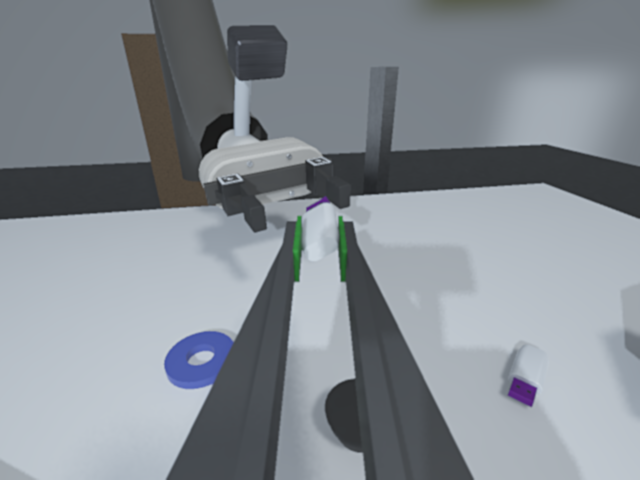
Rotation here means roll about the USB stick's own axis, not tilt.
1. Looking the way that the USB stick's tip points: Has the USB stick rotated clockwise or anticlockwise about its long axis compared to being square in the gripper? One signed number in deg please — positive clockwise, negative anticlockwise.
-30
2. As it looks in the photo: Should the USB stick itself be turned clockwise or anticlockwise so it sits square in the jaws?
Clockwise
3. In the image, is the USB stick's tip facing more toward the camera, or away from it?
Away
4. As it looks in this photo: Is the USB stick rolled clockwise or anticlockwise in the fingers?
Anticlockwise
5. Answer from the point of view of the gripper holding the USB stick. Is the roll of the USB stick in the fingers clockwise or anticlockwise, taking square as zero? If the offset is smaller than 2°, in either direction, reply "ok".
Anticlockwise
